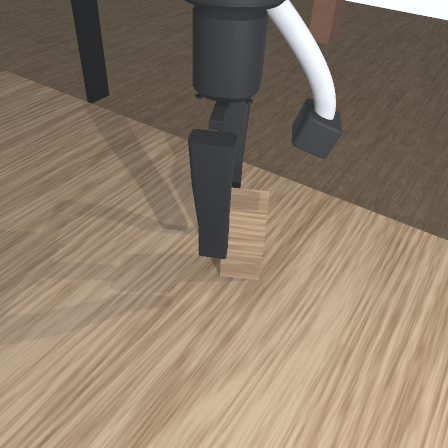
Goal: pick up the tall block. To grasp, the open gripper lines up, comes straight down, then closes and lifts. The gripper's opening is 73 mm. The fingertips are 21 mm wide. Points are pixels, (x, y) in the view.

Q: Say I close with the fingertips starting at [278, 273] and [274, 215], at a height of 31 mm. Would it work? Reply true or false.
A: false
